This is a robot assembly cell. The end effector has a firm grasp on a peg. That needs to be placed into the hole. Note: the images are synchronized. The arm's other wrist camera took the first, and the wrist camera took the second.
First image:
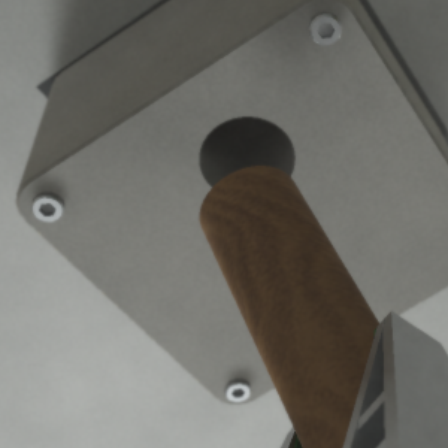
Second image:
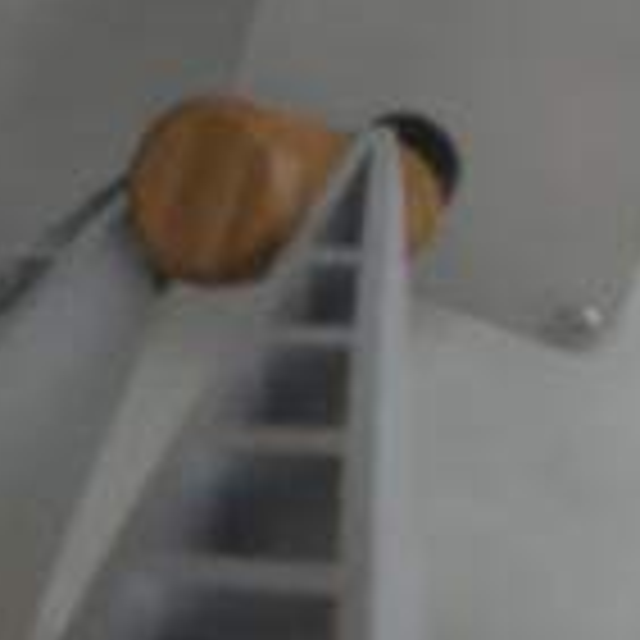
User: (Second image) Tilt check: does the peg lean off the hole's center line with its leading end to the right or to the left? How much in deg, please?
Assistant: Right, 1°
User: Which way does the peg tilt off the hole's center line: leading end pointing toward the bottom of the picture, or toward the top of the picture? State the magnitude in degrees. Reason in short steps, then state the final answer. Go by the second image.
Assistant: Leading end at (383, 205)
50 mm back along its center line: (247, 194)
If it were straight, that would be at (266, 361)
The difference has a component of 159.2 px toward the top of the picture
At about 10.37 px/mm, that's 159.2 / 10.37 = 15.4 mm
Its back end leans asin(15.4 / 50) = 18° that way, so its leading end points toward the bottom of the picture
So: Down, 18°
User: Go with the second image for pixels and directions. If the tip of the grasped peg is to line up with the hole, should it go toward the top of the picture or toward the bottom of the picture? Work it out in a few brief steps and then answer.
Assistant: Leading end at (383, 205), hole at (405, 168)
Gap along the axis ≈ 14.9 mm
Pushed straight in, it lands at (406, 175)
Its miss has a component of 7.3 px toward the bottom of the picture
Scale that way ≈ 6.72 px/mm
Offset = 7.3 / 6.72 = 1.1 mm
So: Up
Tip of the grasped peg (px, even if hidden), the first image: (246, 201)
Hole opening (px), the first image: (247, 160)
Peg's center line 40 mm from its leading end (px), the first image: (345, 388)
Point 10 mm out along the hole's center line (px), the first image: (251, 188)
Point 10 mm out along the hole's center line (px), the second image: (390, 187)
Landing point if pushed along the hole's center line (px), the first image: (241, 157)
